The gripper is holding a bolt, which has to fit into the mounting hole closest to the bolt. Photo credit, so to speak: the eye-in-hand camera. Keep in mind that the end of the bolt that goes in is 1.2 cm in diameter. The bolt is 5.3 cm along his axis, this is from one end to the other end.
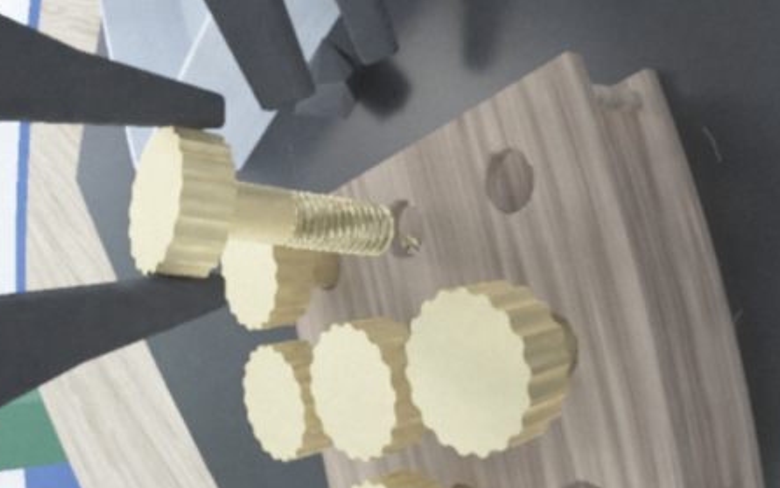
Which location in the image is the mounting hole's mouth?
[402, 229]
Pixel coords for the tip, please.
[379, 230]
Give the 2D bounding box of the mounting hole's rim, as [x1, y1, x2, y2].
[384, 202, 421, 257]
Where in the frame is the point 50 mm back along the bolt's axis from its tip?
[170, 200]
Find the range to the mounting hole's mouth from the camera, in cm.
15.8 cm
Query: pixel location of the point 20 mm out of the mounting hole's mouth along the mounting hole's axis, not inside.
[330, 235]
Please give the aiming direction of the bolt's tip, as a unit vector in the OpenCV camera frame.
[0.84, 0.16, 0.52]
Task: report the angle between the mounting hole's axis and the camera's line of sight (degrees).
49.0 degrees
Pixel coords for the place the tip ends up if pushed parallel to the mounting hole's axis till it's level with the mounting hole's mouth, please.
[395, 229]
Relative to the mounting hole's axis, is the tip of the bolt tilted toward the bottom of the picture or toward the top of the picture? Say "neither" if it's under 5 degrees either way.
Down
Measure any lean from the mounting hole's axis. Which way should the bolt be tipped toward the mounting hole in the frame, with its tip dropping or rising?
rising
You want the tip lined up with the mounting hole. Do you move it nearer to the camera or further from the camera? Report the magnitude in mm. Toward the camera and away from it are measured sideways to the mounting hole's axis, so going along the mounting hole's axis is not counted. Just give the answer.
Nearer, 2.5 mm
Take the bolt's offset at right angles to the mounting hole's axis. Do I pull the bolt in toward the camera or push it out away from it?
Pull it in toward the camera, 2.5 mm.
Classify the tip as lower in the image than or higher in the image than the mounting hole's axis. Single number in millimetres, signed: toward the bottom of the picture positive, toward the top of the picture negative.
-0.3
